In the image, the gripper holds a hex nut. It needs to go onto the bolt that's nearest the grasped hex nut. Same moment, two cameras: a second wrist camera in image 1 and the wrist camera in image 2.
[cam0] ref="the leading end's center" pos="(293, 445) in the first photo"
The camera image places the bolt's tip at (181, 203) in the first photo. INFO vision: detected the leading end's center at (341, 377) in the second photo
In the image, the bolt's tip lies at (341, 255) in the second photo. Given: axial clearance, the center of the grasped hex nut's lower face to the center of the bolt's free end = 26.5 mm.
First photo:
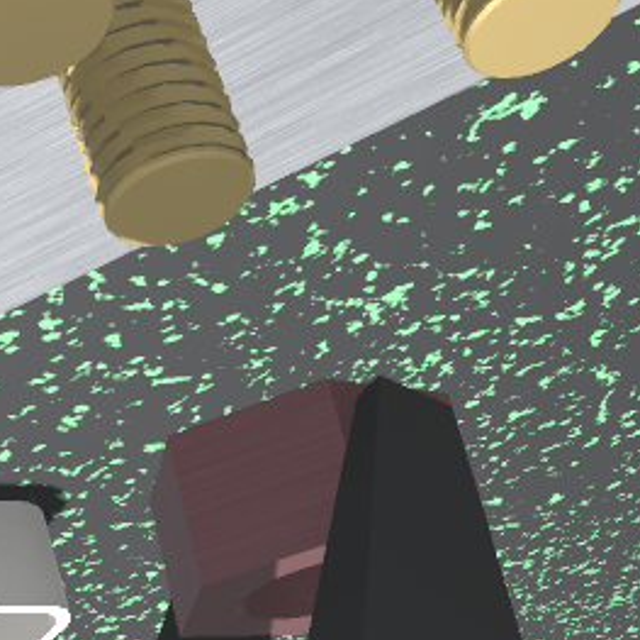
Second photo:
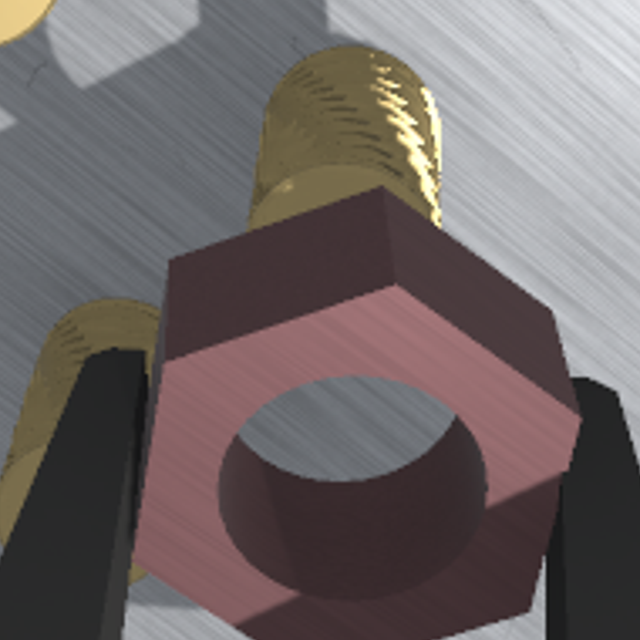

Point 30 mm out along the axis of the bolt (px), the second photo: (327, 450)
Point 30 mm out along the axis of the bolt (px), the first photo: (277, 477)
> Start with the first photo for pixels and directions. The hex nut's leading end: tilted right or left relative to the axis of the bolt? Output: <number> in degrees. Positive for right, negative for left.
+5
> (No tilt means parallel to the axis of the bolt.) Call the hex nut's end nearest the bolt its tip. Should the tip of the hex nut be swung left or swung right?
It should be swung left.
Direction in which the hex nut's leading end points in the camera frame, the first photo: [-0.22, -0.89, 0.41]
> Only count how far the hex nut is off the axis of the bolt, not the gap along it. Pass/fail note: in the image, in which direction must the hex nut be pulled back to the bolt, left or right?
Left
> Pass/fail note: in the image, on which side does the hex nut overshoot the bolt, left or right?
Right
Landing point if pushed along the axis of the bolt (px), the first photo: (209, 209)
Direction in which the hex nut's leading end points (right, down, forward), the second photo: [0.02, -0.45, 0.89]
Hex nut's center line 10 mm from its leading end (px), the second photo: (349, 459)
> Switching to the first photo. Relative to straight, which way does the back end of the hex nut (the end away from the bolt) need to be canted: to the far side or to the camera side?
Camera side
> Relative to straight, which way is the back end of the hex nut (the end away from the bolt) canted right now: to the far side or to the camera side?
Far side
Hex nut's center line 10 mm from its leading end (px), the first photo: (321, 548)
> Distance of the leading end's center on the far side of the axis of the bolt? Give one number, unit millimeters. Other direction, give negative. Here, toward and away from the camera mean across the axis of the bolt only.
+2.9
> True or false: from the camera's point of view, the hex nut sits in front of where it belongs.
False
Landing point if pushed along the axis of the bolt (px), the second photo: (352, 214)
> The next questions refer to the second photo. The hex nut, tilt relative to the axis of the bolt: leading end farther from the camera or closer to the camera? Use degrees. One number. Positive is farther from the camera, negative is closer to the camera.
-2
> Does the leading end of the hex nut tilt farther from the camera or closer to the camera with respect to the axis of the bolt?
Closer
